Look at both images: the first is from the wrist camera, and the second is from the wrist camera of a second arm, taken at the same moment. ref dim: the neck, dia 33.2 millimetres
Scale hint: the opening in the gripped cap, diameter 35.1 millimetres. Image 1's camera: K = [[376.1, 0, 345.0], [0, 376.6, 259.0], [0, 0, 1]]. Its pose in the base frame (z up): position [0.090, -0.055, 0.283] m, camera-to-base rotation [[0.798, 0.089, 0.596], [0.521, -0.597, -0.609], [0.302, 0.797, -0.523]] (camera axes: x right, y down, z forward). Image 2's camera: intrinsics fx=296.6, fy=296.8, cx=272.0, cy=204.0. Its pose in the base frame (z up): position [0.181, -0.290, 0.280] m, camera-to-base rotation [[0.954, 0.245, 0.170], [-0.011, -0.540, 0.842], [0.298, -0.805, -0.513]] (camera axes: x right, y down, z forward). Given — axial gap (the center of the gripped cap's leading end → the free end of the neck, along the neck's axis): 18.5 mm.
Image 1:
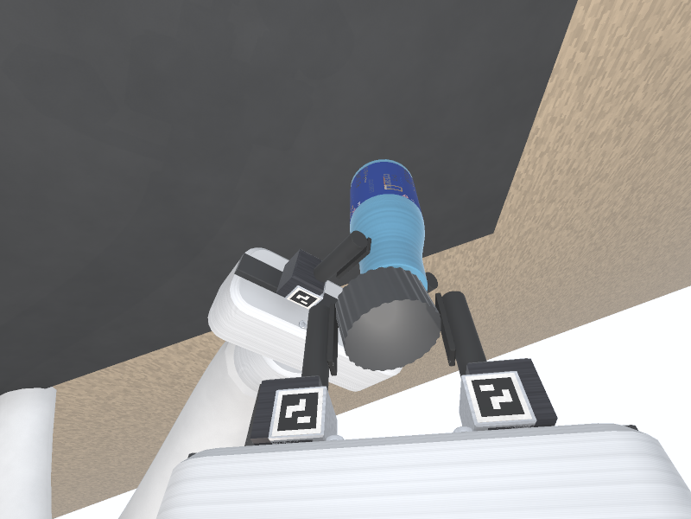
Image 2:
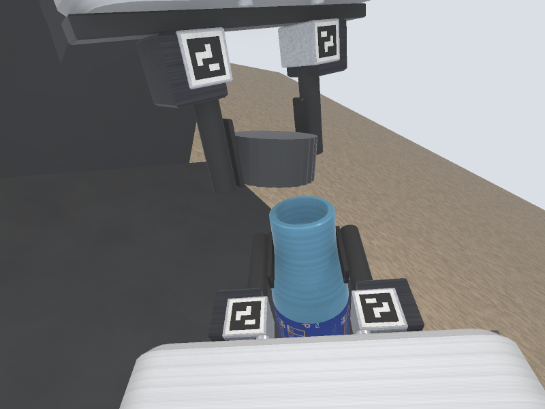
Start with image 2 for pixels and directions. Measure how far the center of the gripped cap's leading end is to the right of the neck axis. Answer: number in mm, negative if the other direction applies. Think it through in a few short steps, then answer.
Leading end at (272, 176), neck at (301, 210)
Gap along the axis ≈ 18.5 mm
Pushed straight on, it lands at (277, 209)
Its miss has a component of 23.6 px to the left
Scale that way ≈ 1.95 px/mm
Offset = 23.6 / 1.95 = 12.1 mm
Answer: -12.1
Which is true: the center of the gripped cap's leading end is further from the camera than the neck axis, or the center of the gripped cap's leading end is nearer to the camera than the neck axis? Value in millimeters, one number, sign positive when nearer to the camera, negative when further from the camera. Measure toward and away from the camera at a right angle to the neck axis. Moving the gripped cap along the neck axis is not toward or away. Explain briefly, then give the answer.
Image 2: leading end at (272, 176), neck at (301, 210)
Image 1: leading end at (380, 303), neck at (394, 290)
Let g be the gap along the axis, d the offset away from image 2's camera, and s the offset to the right in image 2
s ≈ -12.1 mm
In image 2 it looks 17.7 mm out along the axis: 0.87 g + 0.49 d + 0.02 s = 17.7
In image 1 it looks 5.2 mm out along the axis: 0.69 g - 0.55 d + 0.47 s = 5.2
Solving: g = 18.6 mm, d = 3.6 mm
Answer: -3.6
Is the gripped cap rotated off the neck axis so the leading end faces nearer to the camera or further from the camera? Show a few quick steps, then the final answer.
Leading end at (272, 176)
20 mm back along its center line: (273, 135)
If it were straight, that would be at (266, 136)
The difference has a component of 1.7 px further from the camera
At about 0.56 px/mm, that's 1.7 / 0.56 = 3.0 mm
Its back end leans asin(3.0 / 20) = 9° that way, so its leading end points nearer to the camera
Answer: Nearer
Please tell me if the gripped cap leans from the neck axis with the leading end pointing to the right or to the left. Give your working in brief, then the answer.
Leading end at (272, 176)
20 mm back along its center line: (273, 135)
If it were straight, that would be at (266, 136)
The difference has a component of 6.9 px to the right
At about 2.15 px/mm, that's 6.9 / 2.15 = 3.2 mm
Its back end leans asin(3.2 / 20) = 9° that way, so its leading end points to the left
Answer: Left
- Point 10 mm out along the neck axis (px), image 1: (395, 304)
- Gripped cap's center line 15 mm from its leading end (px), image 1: (390, 328)
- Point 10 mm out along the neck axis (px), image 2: (299, 192)
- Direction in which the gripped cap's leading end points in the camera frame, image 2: [-0.03, 0.95, 0.32]
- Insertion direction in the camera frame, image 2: [0.13, 0.88, 0.46]
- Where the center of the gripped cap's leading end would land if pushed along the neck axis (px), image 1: (377, 275)
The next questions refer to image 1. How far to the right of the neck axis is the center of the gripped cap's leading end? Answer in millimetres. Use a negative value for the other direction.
-7.1
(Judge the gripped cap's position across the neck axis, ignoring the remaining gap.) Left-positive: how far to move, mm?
-7.1 mm
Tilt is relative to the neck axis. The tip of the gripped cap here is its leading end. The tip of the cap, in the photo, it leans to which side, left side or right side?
left
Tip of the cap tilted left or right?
Left
